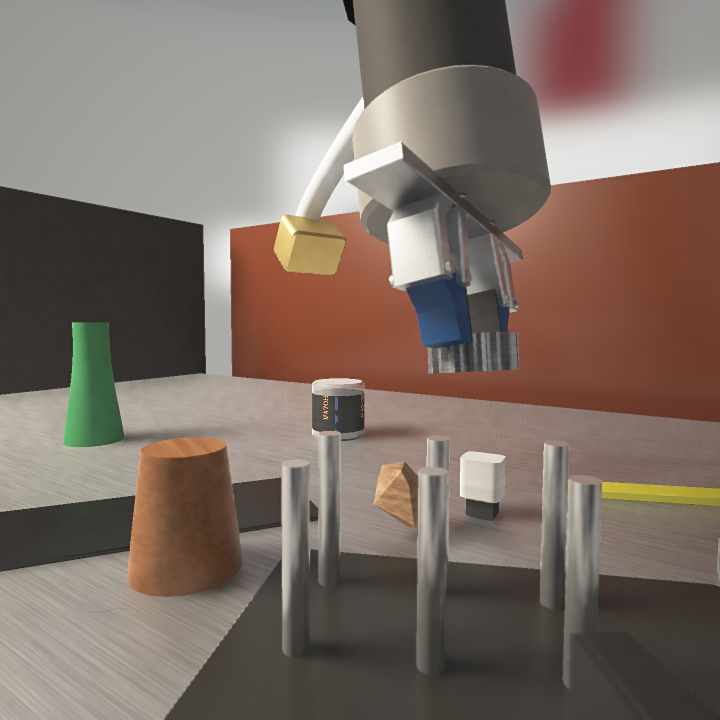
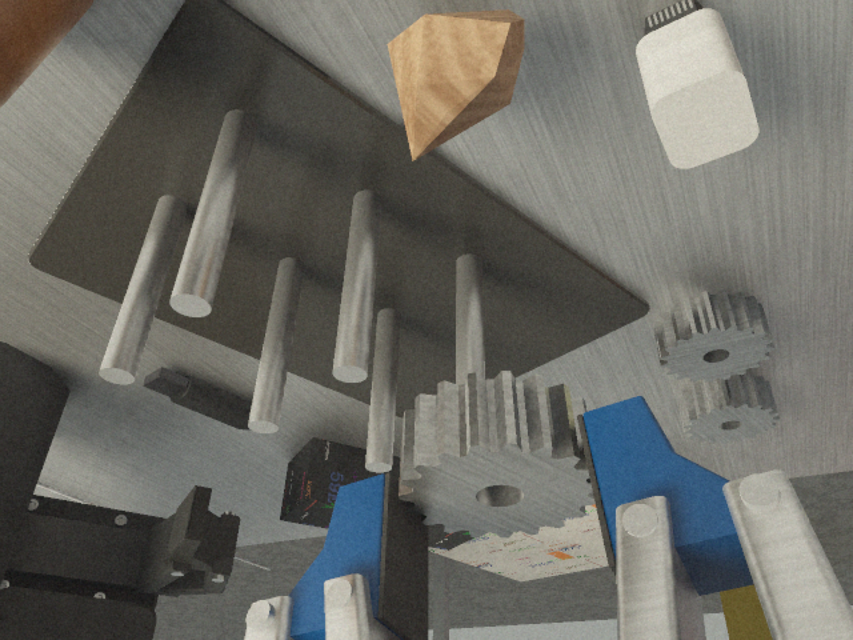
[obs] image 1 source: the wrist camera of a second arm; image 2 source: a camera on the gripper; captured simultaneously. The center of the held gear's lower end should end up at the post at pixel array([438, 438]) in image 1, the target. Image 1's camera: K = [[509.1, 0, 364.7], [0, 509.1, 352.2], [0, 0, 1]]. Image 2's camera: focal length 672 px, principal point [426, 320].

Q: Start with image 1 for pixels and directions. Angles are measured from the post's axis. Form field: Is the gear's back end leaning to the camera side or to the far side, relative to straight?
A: The back end leans 6° to the far side.
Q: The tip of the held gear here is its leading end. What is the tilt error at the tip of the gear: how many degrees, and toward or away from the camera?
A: 6° toward the camera
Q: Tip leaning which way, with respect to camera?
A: Toward the camera.
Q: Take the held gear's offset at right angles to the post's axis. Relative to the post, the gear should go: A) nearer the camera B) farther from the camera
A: A
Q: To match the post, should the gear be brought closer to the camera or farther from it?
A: Closer
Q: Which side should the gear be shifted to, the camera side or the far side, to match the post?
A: The camera side, 32.0 mm.
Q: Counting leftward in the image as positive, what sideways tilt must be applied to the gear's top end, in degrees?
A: -4°
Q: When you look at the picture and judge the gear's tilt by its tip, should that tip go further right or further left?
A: The tip should go further left.
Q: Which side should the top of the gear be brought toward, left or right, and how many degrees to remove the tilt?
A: Right, 4°
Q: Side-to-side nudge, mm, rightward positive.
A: -12.1 mm
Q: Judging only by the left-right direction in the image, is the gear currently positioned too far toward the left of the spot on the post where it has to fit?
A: No
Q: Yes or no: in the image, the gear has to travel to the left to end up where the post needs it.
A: Yes
